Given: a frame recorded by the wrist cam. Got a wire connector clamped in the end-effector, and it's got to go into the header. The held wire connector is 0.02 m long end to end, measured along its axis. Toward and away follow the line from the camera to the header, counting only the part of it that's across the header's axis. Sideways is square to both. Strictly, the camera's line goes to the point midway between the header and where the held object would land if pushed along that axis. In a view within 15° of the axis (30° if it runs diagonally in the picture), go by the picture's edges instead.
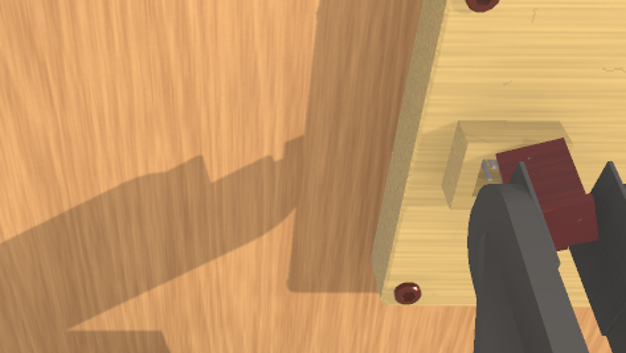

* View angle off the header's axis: 42°

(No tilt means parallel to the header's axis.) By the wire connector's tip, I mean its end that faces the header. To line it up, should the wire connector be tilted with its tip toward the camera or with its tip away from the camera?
Tilt it 4° with its tip toward the camera.

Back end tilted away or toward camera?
toward
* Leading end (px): (531,162)
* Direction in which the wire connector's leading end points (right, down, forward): [0.13, -0.65, 0.75]
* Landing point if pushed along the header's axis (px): (529,158)
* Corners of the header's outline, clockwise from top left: (482,159), (548,159), (535,196), (471,196)

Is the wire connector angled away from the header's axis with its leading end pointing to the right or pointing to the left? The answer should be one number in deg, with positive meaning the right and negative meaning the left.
5

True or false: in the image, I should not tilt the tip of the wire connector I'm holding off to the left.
False
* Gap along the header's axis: 1 mm
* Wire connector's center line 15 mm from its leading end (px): (548,212)

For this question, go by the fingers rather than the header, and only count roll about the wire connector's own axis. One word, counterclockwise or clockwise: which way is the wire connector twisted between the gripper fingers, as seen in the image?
counterclockwise

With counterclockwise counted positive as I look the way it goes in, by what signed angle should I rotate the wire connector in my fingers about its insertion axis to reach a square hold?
-22°
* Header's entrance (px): (509,178)

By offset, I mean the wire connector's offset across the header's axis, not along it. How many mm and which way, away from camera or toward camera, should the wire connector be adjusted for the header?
2 mm away from the camera.

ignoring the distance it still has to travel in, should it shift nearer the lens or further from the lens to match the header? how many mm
further from the lens, 2 mm
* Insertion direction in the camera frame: [0.01, -0.66, 0.75]

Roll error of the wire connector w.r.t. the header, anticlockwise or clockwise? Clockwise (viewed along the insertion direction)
Anticlockwise
